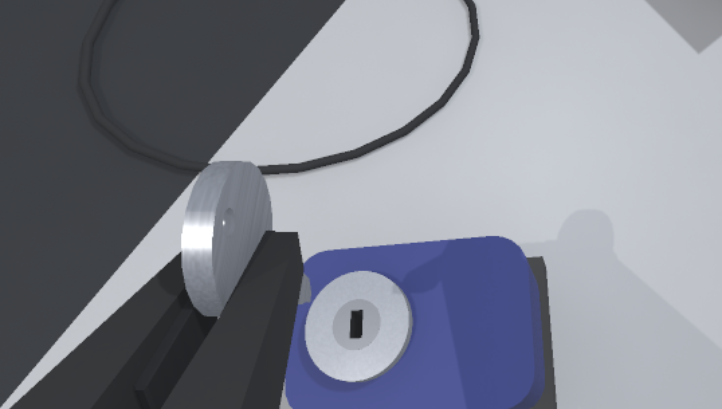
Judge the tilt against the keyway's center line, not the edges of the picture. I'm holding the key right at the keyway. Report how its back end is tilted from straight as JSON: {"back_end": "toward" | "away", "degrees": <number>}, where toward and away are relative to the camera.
{"back_end": "toward", "degrees": 9.7}
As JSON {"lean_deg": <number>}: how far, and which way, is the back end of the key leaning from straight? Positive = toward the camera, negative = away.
{"lean_deg": 9.7}
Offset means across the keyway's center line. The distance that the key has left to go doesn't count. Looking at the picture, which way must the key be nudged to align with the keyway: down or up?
Down
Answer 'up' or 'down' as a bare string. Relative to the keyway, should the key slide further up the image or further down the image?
down
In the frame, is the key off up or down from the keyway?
up
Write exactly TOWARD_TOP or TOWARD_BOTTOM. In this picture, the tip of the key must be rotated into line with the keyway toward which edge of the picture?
TOWARD_TOP
